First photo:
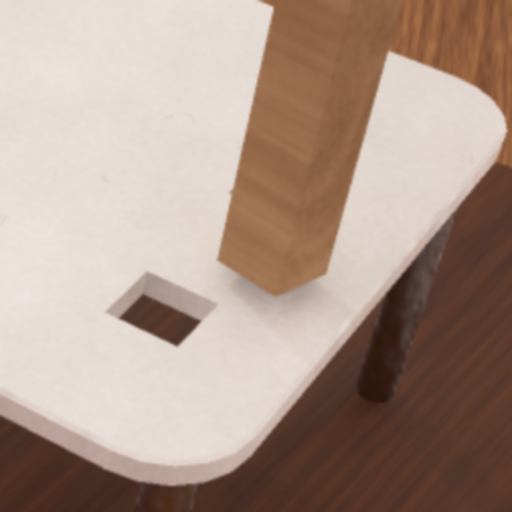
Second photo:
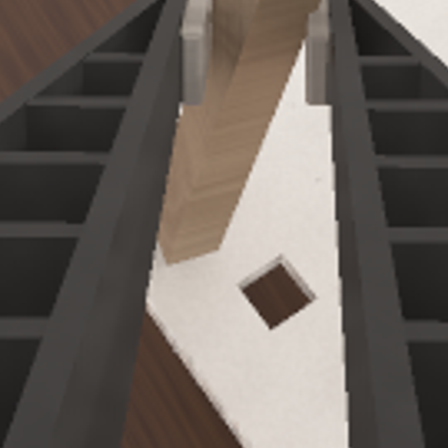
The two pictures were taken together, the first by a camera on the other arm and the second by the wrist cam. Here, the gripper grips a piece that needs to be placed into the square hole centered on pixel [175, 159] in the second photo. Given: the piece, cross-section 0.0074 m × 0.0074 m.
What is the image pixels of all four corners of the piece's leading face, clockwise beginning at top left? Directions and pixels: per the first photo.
(216, 260), (268, 239), (326, 274), (275, 297)

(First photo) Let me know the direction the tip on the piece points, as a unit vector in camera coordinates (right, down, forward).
[-0.11, 0.75, 0.66]

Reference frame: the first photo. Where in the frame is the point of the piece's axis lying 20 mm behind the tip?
(321, 67)

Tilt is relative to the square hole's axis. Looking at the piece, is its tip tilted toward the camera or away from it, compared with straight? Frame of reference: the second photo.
away

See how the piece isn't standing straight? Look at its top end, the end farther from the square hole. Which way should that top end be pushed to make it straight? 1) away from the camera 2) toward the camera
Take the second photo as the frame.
1

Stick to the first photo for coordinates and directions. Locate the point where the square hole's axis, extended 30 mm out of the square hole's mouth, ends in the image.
(216, 9)

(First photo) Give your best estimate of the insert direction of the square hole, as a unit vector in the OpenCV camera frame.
[-0.07, 0.67, 0.74]

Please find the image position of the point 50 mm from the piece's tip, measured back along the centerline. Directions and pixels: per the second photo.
(248, 53)

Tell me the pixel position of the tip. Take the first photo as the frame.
(271, 267)

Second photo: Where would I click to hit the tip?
(184, 233)

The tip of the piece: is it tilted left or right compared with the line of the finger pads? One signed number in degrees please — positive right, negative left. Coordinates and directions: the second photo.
-11

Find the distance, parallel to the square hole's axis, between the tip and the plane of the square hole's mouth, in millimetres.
1.2 mm

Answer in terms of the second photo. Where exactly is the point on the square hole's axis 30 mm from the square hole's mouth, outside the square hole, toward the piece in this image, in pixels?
(186, 40)

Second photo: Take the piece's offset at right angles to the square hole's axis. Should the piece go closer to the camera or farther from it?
Farther

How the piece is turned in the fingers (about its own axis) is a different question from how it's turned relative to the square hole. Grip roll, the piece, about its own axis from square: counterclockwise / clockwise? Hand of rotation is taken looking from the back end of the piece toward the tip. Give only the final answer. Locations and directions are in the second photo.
Counterclockwise

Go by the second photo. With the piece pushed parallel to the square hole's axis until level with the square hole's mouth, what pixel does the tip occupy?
(183, 237)

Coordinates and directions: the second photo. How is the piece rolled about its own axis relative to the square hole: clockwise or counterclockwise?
Clockwise

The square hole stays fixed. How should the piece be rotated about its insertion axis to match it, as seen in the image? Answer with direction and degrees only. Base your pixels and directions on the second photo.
counterclockwise 15 degrees

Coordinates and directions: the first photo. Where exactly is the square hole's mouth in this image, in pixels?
(161, 308)

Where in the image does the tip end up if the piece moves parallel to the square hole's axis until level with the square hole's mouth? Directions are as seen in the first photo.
(269, 277)
